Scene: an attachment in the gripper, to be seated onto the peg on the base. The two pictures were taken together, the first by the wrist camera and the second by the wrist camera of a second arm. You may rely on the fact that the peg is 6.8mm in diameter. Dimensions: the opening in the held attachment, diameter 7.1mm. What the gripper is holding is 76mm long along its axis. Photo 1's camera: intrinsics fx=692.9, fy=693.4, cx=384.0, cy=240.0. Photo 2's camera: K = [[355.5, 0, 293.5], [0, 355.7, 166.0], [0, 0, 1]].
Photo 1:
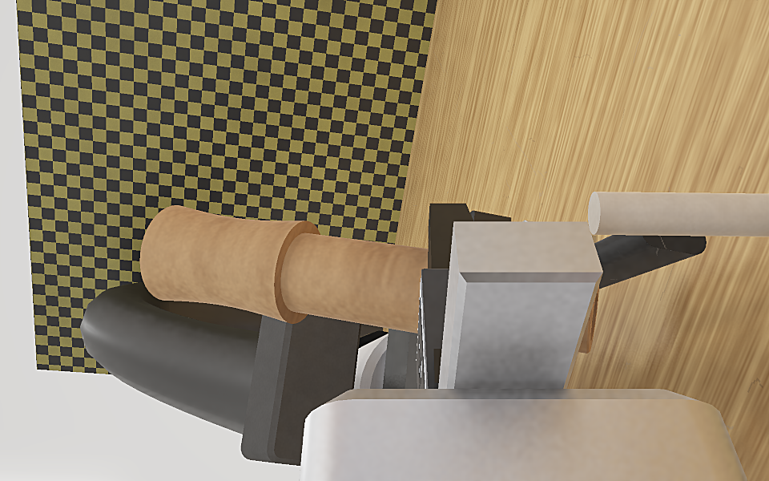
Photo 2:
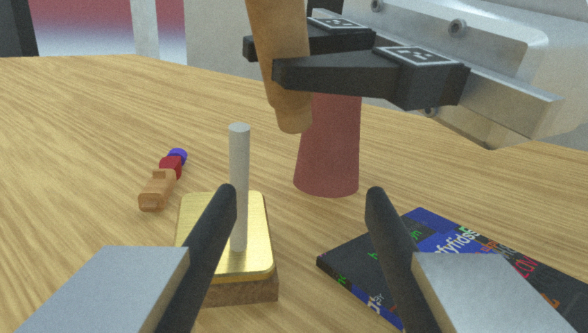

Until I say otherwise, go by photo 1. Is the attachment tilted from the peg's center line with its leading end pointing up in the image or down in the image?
down

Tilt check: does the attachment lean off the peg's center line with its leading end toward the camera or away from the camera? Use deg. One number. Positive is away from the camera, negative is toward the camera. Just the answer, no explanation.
-20

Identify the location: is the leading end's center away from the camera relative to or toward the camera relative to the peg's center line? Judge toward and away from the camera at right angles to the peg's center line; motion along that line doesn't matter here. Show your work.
Photo 1: leading end at [594, 316], peg at [593, 213]
Photo 2: leading end at [295, 122], peg at [239, 127]
Let g be the gap along the axis, d the offset away from photo 1's camera, and s the offset downward in photo 1
s ≈ 15.9 mm
In photo 1 it looks -0.4 mm out along the axis: 0.96 g + 0.28 d - 0.02 s = -0.4
In photo 2 it looks 1.9 mm out along the axis: 0.89 g - 0.41 d - 0.18 s = 1.9
Solving: g = 2.0 mm, d = -7.2 mm
=> toward

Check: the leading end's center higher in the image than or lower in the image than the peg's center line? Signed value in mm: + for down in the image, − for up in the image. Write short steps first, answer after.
Leading end at [594, 316], peg at [593, 213]
Gap along the axis ≈ 2.0 mm
Pushed straight on, it lands at [607, 317]
Its miss has a component of 103.6 px down in the image
Scale that way ≈ 6.52 px/mm
Offset = 103.6 / 6.52 = 15.9 mm
=> 15.9

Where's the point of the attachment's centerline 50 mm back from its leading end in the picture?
[296, 271]

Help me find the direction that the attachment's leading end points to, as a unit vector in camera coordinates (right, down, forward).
[0.93, 0.12, -0.36]

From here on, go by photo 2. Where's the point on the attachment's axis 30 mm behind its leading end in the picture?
[280, 35]

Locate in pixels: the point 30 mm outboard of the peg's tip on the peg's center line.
[240, 26]

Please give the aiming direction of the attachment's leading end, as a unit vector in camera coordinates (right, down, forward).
[0.13, 0.64, 0.76]

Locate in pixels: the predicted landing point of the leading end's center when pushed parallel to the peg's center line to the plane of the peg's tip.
[294, 128]

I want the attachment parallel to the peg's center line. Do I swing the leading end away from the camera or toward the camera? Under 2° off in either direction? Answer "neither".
toward

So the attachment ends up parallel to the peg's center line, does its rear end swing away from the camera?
yes

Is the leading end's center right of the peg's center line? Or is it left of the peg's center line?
right

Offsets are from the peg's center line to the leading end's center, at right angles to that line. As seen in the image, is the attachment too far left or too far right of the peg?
Too far right
